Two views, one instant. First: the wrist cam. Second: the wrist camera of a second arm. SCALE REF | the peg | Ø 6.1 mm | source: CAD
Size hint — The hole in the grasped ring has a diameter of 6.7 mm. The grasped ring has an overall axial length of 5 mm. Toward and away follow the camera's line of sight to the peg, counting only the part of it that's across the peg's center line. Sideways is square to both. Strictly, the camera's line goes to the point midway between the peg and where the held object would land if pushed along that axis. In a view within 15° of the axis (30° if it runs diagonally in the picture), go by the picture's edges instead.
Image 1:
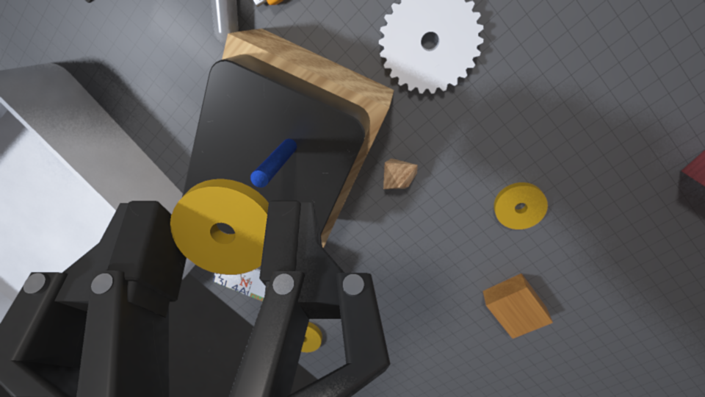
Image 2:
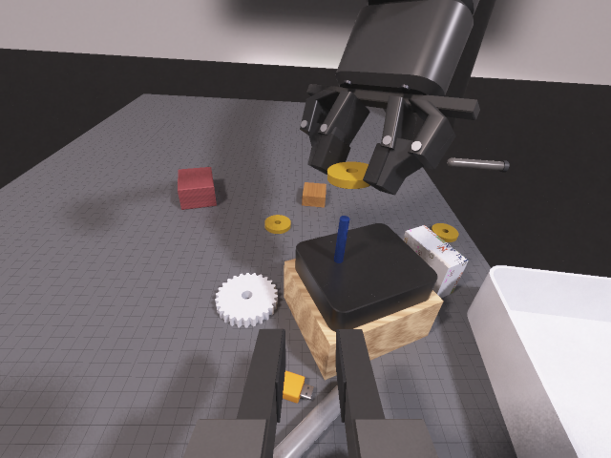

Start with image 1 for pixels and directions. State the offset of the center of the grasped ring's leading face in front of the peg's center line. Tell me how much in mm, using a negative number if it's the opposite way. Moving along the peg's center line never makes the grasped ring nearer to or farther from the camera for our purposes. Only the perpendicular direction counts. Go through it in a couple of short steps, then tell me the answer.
Image 1: leading end at (228, 223), peg at (259, 179)
Image 2: leading end at (351, 178), peg at (344, 218)
Let g be the gap along the axis, d the offset away from image 1's camera, and s the offset to the right in image 1
s ≈ 1.9 mm
In image 1 it looks 14.7 mm out along the axis: 0.54 g + 0.84 d - 0.01 s = 14.7
In image 2 it looks 22.5 mm out along the axis: 0.82 g + 0.15 d + 0.55 s = 22.5
Solving: g = 26.0 mm, d = 0.8 mm
Final answer: -0.8

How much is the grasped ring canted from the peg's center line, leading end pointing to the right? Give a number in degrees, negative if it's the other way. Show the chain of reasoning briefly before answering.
Leading end at (228, 223)
10 mm back along its center line: (216, 244)
If it were straight, that would be at (211, 243)
The difference has a component of 3.9 px to the right
At about 4.05 px/mm, that's 3.9 / 4.05 = 1.0 mm
Its rear end leans asin(1.0 / 10) = 6° that way, so its leading end points to the left
Final answer: -6

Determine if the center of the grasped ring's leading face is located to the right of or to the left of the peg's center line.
Right

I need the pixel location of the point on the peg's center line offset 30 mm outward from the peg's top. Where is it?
(218, 224)

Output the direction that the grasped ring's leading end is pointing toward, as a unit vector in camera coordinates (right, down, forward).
[0.02, -0.45, 0.89]

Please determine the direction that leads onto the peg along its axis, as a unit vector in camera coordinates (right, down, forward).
[0.15, -0.44, 0.88]

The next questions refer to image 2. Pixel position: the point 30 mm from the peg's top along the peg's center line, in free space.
(351, 174)

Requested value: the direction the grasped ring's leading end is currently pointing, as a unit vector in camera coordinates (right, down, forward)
[0.03, 0.86, 0.52]

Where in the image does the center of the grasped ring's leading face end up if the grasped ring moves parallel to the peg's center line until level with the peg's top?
(345, 216)

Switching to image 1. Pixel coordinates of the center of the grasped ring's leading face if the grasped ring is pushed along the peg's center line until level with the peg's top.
(262, 184)
